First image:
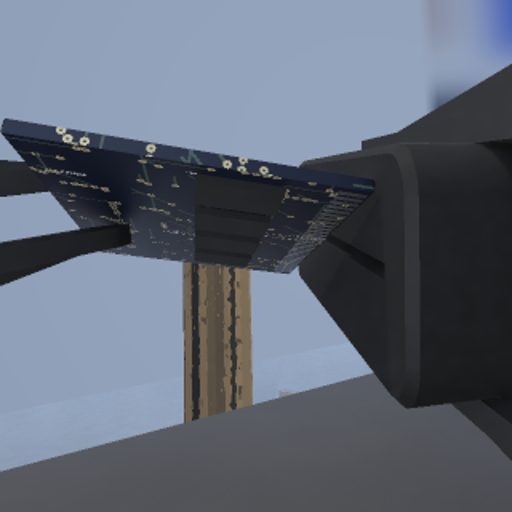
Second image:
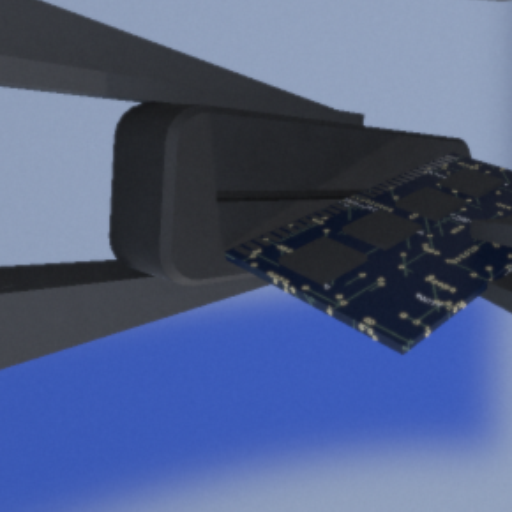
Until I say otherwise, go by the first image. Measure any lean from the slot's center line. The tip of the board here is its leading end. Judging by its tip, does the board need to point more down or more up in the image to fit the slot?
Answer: up

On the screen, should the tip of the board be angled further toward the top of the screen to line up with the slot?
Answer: Yes
